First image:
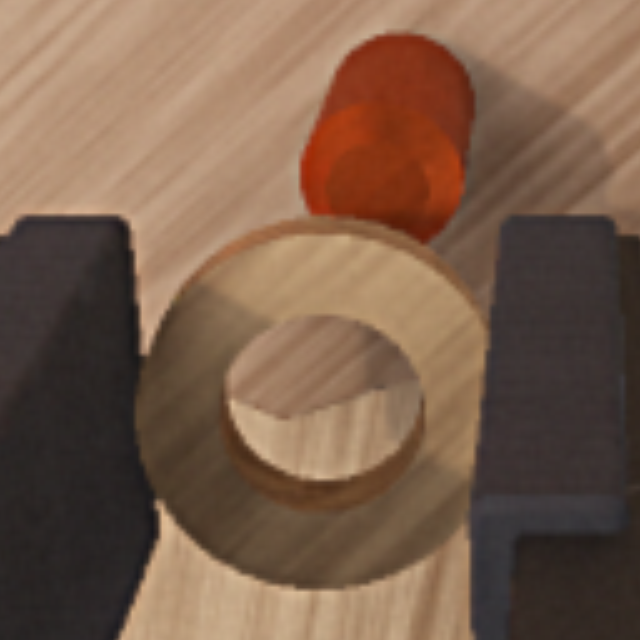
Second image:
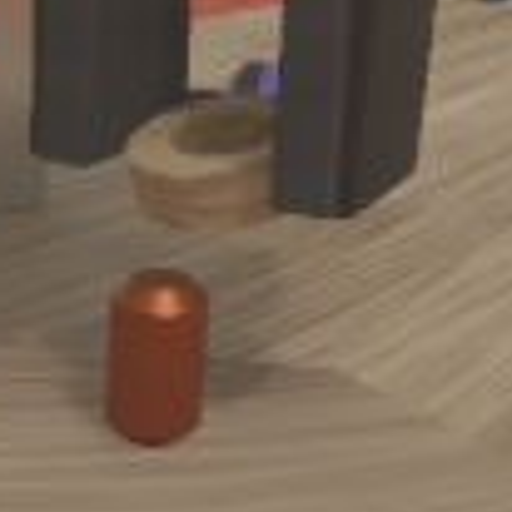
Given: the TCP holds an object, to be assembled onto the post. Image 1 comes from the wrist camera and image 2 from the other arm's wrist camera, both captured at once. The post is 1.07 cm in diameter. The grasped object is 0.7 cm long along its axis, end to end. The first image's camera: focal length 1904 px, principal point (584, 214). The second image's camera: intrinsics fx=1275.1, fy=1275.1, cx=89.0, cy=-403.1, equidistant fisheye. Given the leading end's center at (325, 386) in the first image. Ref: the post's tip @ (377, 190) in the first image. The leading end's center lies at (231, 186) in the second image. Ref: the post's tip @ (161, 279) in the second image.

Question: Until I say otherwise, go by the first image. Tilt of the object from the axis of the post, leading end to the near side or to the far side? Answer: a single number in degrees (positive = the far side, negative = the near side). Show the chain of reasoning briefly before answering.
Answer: If it were straight, the object would be seen about 28° from end-on
It's seen about 14° from end-on
Its back end leans 28 - 14 = 14° to the near side, so its leading end points to the far side
=> +14
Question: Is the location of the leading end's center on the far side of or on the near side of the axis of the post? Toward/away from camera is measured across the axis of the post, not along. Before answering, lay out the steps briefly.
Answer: The first image: leading end at (325, 386), post at (377, 190)
The second image: leading end at (231, 186), post at (161, 279)
Let g be the gap along the axis, d the offset away from the first image's camera, and s the offset to the right in the first image
s ≈ 0.1 mm
In the first image it looks 12.5 mm out along the axis: 0.38 g + 0.93 d = 12.5
In the second image it looks 10.9 mm out along the axis: 0.93 g + 0.26 d + 0.27 s = 10.9
Solving: g = 9.0 mm, d = 9.8 mm
=> Far side
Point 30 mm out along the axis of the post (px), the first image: (317, 409)
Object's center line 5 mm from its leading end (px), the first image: (323, 407)
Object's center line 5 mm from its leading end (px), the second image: (225, 147)
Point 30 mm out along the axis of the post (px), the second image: (177, 13)
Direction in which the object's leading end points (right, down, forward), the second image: [0.17, 0.99, -0.02]
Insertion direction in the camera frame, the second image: [-0.05, 0.99, -0.14]
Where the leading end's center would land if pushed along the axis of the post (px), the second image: (226, 259)
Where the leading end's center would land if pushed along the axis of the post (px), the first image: (342, 324)
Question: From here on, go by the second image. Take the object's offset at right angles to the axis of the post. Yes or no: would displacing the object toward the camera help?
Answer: Yes
